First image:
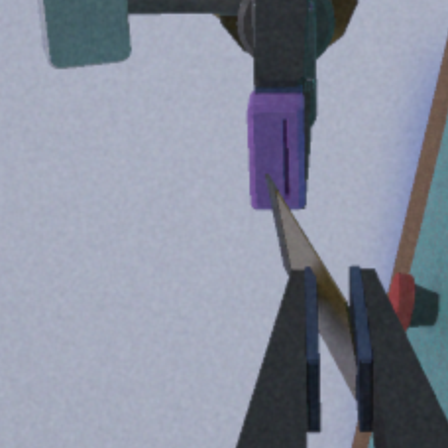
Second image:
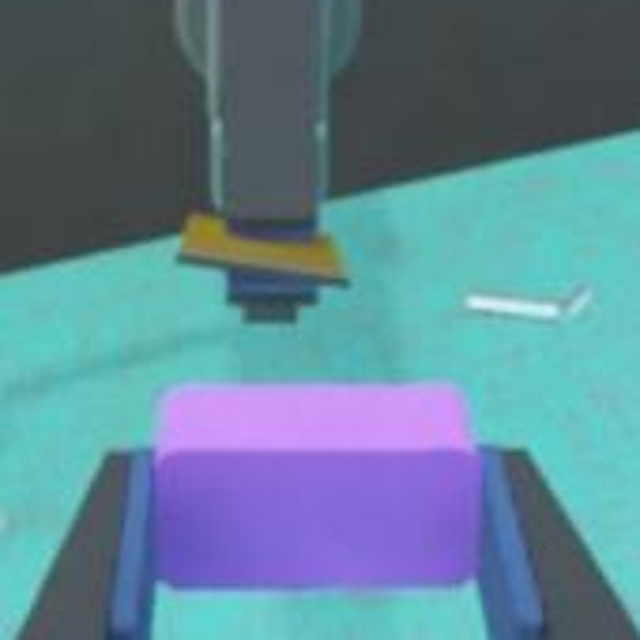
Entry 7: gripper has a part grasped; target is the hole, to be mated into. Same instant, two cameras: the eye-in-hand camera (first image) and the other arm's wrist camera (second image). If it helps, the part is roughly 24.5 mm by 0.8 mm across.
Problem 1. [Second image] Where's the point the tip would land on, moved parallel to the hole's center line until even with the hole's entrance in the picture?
(263, 454)
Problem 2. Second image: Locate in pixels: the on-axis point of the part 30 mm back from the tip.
(261, 246)
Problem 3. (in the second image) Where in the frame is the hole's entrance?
(313, 467)
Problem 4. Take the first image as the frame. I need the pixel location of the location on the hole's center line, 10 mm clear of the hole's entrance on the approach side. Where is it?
(285, 174)
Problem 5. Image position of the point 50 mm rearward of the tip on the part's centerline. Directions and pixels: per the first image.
(341, 334)
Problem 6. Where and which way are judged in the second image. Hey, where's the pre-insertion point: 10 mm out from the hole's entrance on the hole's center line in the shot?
(310, 424)
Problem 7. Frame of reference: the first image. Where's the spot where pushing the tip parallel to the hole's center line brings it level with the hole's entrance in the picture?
(279, 142)
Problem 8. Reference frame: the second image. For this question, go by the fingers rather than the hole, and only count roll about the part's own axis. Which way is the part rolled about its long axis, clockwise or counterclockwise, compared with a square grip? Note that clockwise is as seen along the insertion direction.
Counterclockwise
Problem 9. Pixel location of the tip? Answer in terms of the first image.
(276, 221)
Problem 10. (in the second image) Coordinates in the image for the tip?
(263, 273)
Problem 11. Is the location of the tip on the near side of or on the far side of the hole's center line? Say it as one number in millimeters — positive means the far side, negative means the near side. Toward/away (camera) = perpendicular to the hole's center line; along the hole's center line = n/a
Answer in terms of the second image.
-1.8
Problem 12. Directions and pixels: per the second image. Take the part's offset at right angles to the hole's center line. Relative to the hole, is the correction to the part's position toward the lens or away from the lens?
Away from the lens
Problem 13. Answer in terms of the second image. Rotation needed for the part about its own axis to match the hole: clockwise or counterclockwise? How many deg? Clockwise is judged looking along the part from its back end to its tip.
Clockwise, 8.8°
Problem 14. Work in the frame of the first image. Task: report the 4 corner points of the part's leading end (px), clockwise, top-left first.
(264, 174), (268, 174), (286, 265), (283, 266)
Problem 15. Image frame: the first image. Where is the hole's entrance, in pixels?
(286, 160)
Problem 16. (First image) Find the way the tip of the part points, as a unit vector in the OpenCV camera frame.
[-0.26, -0.30, 0.92]
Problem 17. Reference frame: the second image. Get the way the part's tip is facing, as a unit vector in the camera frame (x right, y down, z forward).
[0.03, 0.08, -1.00]
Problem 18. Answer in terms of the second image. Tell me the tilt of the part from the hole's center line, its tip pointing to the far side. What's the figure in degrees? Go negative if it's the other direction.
-14.9
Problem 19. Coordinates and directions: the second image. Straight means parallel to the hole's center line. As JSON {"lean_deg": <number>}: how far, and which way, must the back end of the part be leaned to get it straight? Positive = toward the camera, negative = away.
{"lean_deg": 14.9}
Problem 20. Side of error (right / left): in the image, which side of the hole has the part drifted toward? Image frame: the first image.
Left
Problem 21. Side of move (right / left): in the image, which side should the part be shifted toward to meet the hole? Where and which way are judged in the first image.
Right
